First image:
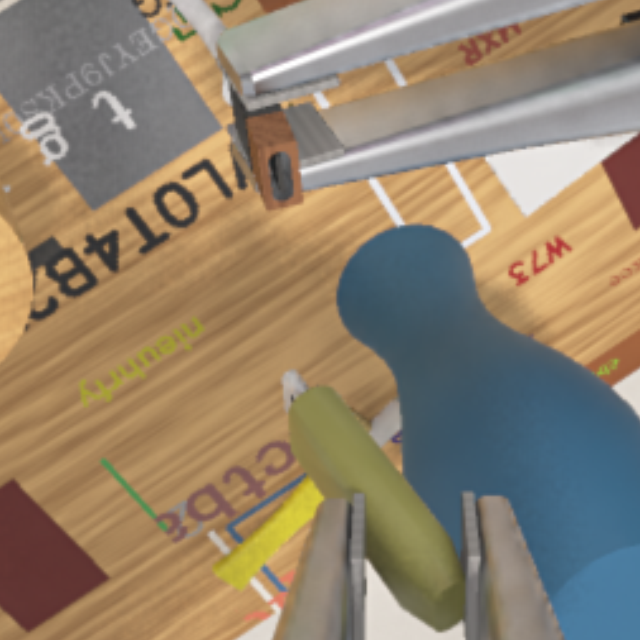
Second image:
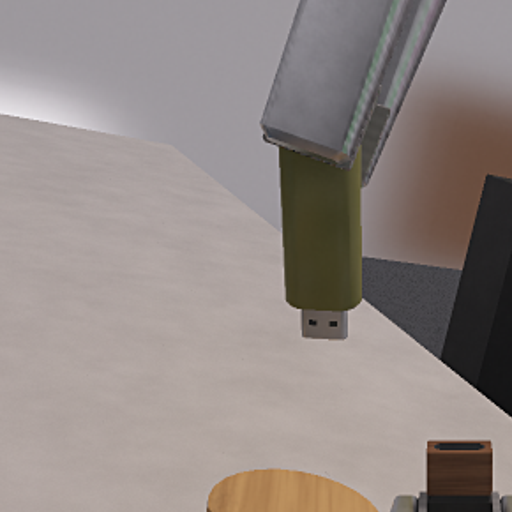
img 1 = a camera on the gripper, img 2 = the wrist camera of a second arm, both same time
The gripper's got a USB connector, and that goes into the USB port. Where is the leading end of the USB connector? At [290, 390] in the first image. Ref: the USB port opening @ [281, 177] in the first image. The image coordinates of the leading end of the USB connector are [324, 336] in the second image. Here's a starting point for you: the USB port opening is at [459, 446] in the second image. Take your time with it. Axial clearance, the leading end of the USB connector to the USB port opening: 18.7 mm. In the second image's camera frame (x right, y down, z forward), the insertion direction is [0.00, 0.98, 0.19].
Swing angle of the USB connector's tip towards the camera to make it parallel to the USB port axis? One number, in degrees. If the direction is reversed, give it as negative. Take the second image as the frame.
+13

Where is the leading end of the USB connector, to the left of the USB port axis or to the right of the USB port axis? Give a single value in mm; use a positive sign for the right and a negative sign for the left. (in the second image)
-23.8

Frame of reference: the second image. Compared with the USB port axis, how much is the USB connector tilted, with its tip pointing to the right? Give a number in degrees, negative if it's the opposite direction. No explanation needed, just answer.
-1

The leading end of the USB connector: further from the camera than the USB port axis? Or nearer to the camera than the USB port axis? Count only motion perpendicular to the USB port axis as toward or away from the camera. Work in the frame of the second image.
Further

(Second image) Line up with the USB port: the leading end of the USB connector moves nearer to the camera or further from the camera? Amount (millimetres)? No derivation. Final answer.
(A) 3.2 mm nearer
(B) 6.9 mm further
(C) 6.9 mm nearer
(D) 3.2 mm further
C

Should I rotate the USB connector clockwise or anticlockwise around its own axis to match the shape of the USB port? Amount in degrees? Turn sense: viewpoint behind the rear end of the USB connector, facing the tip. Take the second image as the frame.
Anticlockwise, 3°

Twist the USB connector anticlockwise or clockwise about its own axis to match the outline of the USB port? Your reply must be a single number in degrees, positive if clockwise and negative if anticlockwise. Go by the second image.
-3

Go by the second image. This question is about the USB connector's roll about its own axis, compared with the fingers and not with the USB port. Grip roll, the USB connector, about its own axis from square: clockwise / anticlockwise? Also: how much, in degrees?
0°

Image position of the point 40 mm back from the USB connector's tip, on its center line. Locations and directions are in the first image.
[434, 584]

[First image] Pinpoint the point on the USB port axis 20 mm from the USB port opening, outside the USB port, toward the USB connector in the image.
[315, 263]

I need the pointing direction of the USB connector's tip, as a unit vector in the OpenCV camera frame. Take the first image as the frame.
[-0.54, -0.51, 0.67]

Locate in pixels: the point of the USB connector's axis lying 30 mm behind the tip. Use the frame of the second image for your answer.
[320, 176]

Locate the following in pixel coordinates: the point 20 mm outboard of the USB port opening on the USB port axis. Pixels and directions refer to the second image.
[459, 337]

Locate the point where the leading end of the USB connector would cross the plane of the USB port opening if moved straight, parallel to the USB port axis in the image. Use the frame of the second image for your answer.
[327, 435]

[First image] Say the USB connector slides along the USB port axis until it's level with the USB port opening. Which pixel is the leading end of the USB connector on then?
[262, 306]

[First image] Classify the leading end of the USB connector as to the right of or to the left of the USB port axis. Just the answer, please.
Left

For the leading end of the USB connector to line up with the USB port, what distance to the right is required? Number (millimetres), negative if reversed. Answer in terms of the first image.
+9.2
